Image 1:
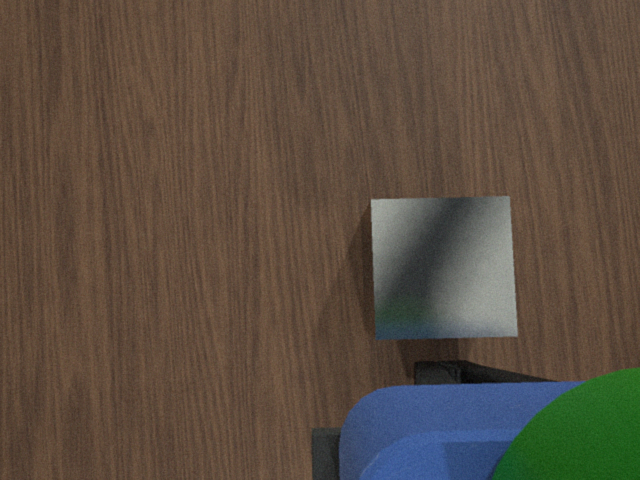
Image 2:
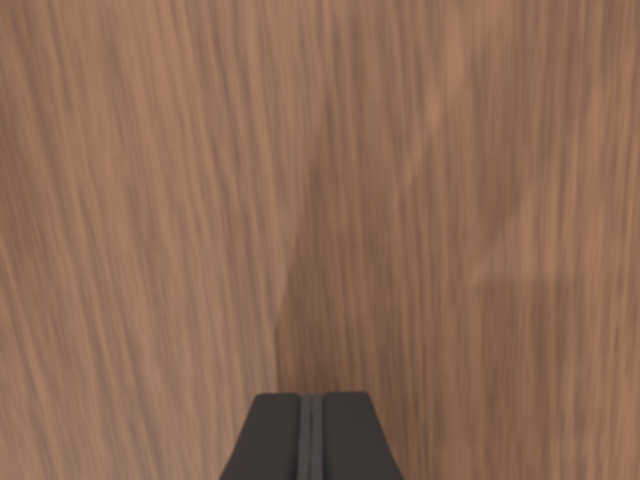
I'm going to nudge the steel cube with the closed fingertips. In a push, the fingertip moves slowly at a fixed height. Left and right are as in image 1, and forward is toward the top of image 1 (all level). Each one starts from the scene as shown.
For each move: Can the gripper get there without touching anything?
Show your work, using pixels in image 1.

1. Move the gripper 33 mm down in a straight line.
Path of the gripper's tip: [442, 387] to [427, 375]
Height above the table: 9 mm to -24 mm
After 10 mm, a finger hits the table at [434, 408].
Answer: No.

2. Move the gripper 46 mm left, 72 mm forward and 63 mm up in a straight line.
Path of the gripper's tip: [442, 387] to [337, 193]
Height above the table: 9 mm to 72 mm
After 19 mm, a finger hits the steel cube at [402, 338].
Answer: No.
